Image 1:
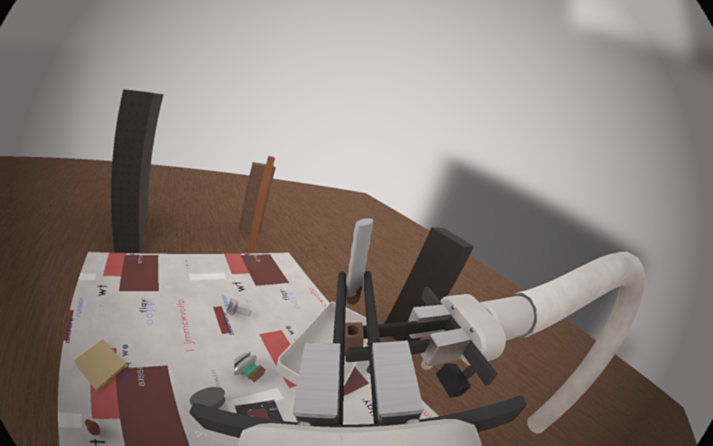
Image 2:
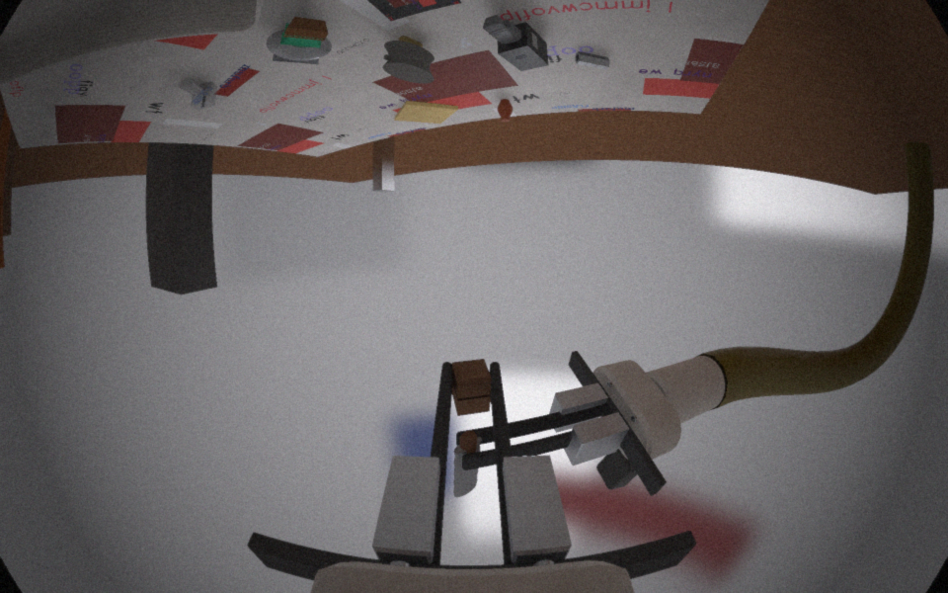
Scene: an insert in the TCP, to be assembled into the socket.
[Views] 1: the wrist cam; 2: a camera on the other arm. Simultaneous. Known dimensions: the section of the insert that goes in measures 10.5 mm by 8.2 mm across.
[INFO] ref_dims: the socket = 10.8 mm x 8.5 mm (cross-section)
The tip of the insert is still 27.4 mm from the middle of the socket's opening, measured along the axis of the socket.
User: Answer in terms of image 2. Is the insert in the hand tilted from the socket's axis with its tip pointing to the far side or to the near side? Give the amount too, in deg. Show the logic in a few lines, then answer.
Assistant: Tip at (468, 432)
50 mm back along its center line: (465, 482)
If it were straight, that would be at (466, 474)
The difference has a component of 8.3 px to the near side
At about 1.22 px/mm, that's 8.3 / 1.22 = 6.8 mm
Its rear end leans asin(6.8 / 50) = 8° that way, so its tip points to the far side
Final answer: Far side, 8°

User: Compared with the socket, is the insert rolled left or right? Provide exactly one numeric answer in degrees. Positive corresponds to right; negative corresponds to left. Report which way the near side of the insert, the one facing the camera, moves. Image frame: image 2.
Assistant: 29

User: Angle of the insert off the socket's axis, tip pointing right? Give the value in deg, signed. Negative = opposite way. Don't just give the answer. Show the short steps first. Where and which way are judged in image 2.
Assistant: Tip at (468, 432)
50 mm back along its center line: (465, 482)
If it were straight, that would be at (466, 474)
The difference has a component of 0.6 px left
At about 1.46 px/mm, that's 0.6 / 1.46 = 0.4 mm
Its rear end leans asin(0.4 / 50) = 0° that way
Final answer: 0
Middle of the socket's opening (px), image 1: (351, 329)
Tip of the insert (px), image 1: (351, 302)
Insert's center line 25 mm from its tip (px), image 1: (356, 271)
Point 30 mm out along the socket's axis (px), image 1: (352, 299)
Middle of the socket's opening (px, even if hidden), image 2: (470, 402)
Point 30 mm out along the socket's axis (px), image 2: (468, 435)
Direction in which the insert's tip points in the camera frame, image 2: [0.05, -0.93, -0.37]
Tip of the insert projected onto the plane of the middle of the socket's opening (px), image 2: (470, 402)
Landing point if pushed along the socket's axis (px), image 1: (351, 329)

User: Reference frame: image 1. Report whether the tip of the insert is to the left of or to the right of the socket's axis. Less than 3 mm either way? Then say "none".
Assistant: none

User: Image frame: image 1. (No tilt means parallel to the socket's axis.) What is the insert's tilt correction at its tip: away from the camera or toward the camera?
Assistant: The tip needs 3° away from the camera.

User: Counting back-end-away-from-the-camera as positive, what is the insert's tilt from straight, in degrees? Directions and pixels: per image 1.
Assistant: 3 degrees
